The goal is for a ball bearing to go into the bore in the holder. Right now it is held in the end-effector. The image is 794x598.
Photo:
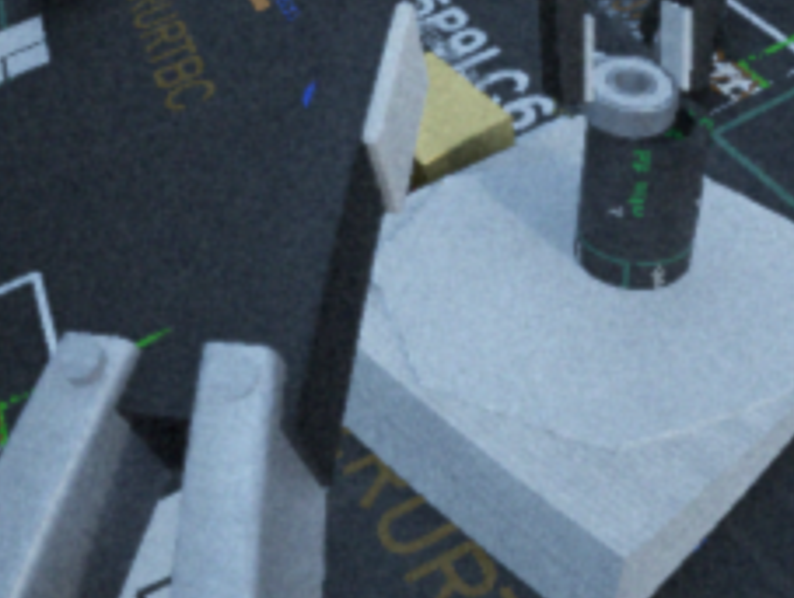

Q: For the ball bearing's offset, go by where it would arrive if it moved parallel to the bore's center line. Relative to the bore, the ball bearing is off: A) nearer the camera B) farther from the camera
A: A
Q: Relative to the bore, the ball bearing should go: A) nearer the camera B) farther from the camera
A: B
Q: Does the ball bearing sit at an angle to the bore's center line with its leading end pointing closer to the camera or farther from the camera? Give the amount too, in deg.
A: farther, 6°
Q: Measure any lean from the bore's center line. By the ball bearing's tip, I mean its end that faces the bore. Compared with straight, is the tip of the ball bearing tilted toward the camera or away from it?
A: The tip is tilted 6° away from the camera.
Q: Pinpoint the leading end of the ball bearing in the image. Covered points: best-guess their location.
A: (626, 107)
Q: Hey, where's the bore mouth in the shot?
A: (650, 118)
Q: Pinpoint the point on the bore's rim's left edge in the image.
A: (605, 113)
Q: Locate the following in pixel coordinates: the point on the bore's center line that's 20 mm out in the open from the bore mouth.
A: (659, 52)
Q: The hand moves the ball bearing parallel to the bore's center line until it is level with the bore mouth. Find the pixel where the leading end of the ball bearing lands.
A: (621, 151)
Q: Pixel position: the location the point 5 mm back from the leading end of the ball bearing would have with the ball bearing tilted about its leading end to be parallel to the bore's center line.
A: (629, 89)
